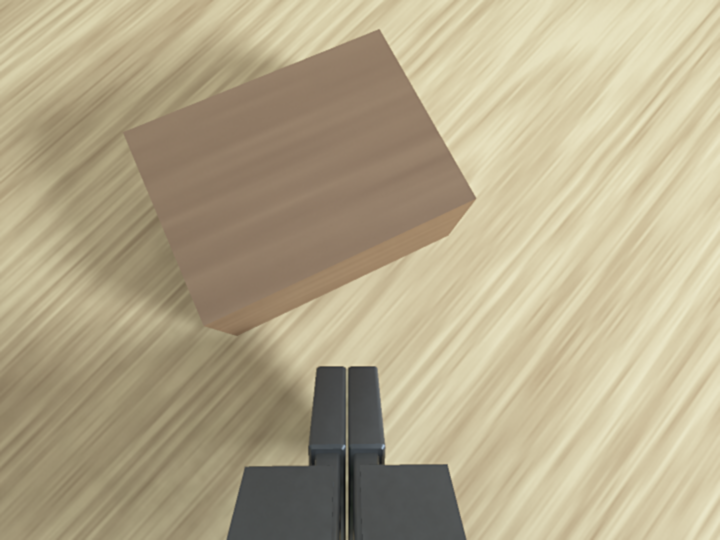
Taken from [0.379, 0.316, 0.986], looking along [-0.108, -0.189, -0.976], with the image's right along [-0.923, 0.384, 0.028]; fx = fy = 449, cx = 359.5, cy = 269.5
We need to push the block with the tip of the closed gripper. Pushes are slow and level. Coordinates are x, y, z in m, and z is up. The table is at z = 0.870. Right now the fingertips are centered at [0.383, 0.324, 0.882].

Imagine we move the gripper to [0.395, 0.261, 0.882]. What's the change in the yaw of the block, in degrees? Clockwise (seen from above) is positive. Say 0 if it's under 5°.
57

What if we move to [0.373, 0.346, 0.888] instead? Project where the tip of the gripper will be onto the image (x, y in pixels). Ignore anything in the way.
[434, 499]

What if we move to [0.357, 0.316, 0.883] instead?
[435, 331]
